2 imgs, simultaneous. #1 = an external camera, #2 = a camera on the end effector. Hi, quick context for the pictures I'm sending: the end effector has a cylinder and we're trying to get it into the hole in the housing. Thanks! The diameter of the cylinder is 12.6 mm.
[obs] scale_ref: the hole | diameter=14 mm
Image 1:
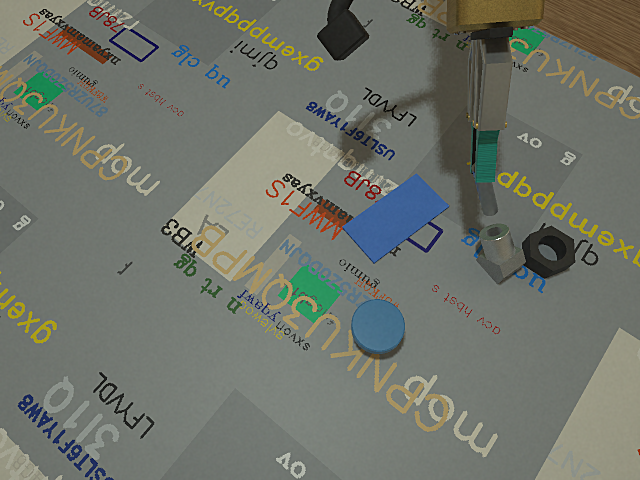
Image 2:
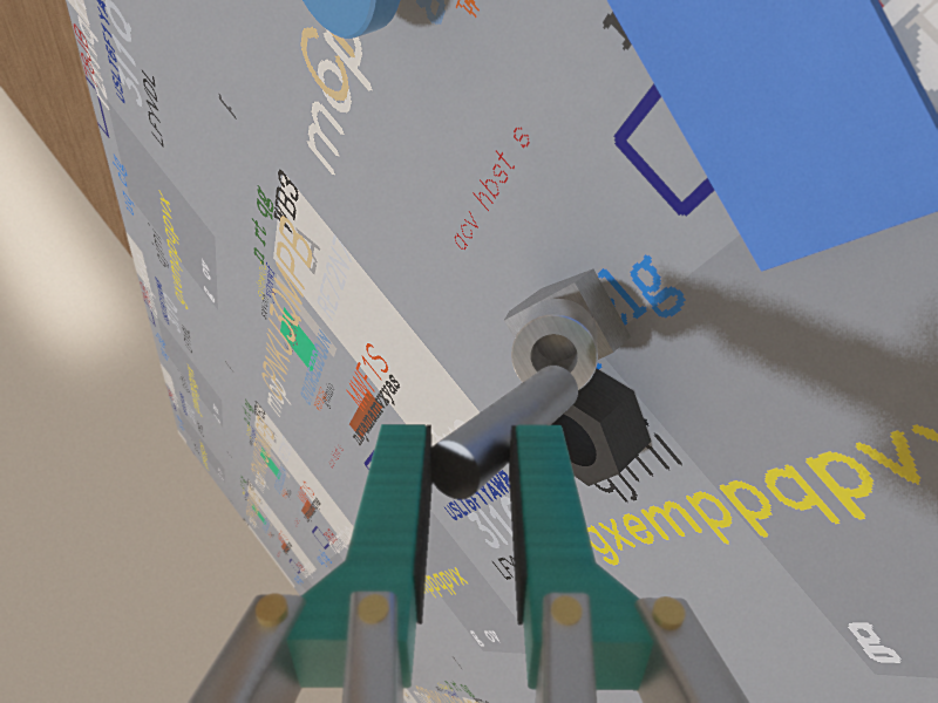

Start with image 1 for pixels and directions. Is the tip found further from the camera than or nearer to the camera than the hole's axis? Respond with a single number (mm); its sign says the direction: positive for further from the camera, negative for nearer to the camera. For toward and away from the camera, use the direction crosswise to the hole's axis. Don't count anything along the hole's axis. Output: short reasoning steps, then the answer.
Image 1: tip at (490, 210), hole at (493, 231)
Image 2: tip at (555, 388), hole at (553, 356)
Let g be the gap along the axis, d the offset away from image 1's camera, and s the offset to the right in image 1
s ≈ 2.3 mm
In image 1 it looks 18.3 mm out along the axis: 0.84 g + 0.54 d = 18.3
In image 2 it looks 2.2 mm across the axis (right is positive): 1.0 d + 0.09 s = 2.2
Solving: g = 20.5 mm, d = 2.0 mm
So: 2.0
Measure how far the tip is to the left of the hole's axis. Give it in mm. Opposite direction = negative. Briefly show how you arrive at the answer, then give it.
Tip at (490, 210), hole at (493, 231)
Gap along the axis ≈ 20.4 mm
Pushed straight in, it lands at (496, 229)
Its miss has a component of 2.8 px to the right
Scale that way ≈ 1.22 px/mm
Offset = 2.8 / 1.22 = 2.3 mm
So: -2.3
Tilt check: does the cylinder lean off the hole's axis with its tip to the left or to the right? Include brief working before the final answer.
Tip at (490, 210)
30 mm back along its center line: (484, 186)
If it were straight, that would be at (481, 180)
The difference has a component of 1.2 px to the right
At about 1.3 px/mm, that's 1.2 / 1.3 = 0.9 mm
Its rear end leans asin(0.9 / 30) = 2° that way, so its tip points to the left
So: Left
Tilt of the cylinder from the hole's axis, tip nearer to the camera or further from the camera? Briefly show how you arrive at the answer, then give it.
If it were straight, the cylinder would be seen about 60° from end-on
It's seen about 41° from end-on
Its rear end leans 60 - 41 = 19° nearer to the camera, so its tip points further from the camera
So: Further
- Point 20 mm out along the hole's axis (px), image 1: (488, 212)
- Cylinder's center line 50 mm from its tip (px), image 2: (461, 463)
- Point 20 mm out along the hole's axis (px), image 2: (549, 378)
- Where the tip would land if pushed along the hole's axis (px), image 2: (559, 364)
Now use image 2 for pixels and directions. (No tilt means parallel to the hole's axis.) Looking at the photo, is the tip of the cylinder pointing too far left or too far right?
It's pointing too far right.
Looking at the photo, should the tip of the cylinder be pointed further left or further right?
It should be pointed further left.
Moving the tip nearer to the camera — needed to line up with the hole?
Yes
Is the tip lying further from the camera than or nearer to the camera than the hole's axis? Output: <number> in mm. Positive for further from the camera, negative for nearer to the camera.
2.2
